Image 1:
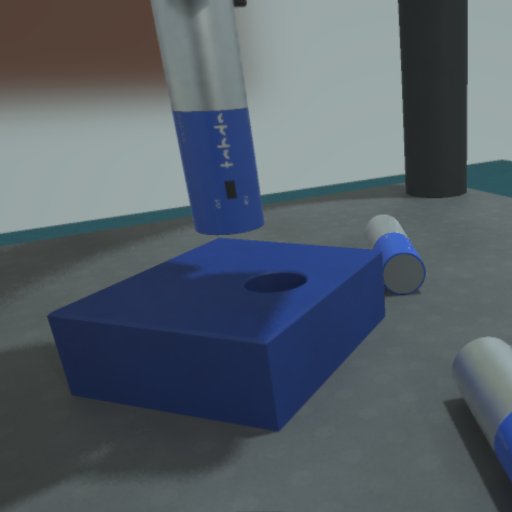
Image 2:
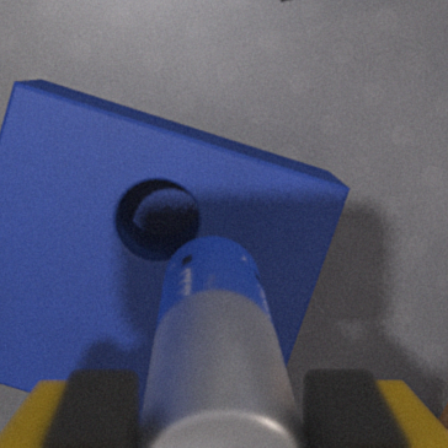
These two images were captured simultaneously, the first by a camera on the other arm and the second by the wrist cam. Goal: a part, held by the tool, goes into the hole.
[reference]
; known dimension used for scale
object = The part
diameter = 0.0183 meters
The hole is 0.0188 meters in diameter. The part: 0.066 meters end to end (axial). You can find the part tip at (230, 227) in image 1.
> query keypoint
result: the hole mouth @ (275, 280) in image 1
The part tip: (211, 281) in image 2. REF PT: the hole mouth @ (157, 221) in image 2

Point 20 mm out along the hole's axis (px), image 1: (267, 216)
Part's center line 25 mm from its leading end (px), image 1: (214, 131)
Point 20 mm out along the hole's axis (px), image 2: (150, 245)
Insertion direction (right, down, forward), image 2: [0.00, -0.13, 0.99]
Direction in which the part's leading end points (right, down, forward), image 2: [0.00, -0.14, 0.99]
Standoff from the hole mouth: 20 mm
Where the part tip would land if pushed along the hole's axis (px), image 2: (210, 252)
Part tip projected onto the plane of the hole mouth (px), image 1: (241, 295)

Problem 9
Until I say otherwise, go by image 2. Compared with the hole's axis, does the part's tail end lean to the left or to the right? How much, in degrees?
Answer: 0°

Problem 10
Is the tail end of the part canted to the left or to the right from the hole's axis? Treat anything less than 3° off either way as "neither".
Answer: neither

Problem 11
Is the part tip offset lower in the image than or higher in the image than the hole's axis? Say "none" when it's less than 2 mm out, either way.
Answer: Lower

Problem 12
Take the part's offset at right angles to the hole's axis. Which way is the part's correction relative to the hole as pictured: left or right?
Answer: Left

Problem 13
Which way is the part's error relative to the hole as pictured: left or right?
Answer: Right
